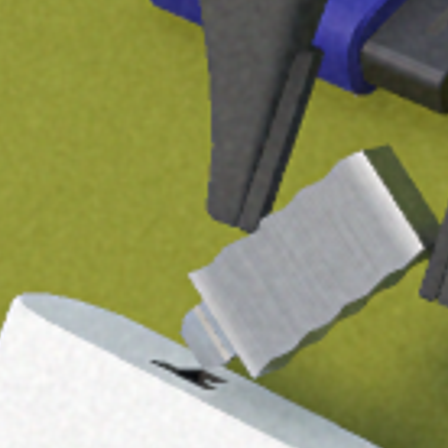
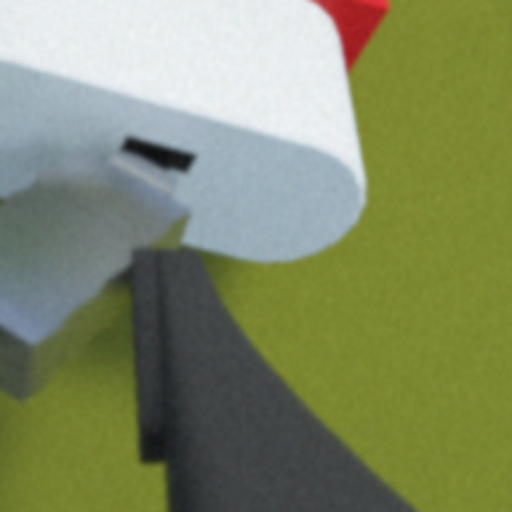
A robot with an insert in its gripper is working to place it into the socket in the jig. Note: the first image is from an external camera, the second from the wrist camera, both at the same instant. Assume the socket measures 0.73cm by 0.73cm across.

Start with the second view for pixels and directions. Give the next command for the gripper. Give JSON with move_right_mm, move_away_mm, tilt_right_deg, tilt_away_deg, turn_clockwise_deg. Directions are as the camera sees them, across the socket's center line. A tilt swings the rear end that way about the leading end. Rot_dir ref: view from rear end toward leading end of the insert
{"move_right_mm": -0.4, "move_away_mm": 1.2, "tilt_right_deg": 31, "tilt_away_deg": 16, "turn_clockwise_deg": 11}
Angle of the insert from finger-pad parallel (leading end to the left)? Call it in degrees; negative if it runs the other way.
-33.7
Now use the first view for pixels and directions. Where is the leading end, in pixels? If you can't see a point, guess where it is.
(201, 347)
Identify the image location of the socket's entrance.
(196, 375)
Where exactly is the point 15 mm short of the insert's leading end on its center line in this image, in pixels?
(308, 267)
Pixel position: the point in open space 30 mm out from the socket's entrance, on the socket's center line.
(302, 104)
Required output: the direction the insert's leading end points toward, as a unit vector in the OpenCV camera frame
[-0.78, 0.58, 0.25]
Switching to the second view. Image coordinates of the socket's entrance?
(148, 171)
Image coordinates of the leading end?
(153, 184)
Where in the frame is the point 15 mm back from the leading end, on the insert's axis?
(63, 257)
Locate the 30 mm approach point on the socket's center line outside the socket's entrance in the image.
(152, 428)
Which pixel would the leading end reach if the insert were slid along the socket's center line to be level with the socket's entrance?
(152, 161)
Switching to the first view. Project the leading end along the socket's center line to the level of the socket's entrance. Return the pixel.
(190, 375)
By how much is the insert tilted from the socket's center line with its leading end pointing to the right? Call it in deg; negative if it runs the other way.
-28.4
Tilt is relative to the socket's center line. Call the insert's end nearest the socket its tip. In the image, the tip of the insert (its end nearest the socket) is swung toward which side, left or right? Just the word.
left
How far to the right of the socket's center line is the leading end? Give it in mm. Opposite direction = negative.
-0.6
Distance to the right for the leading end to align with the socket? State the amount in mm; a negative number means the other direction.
+0.6
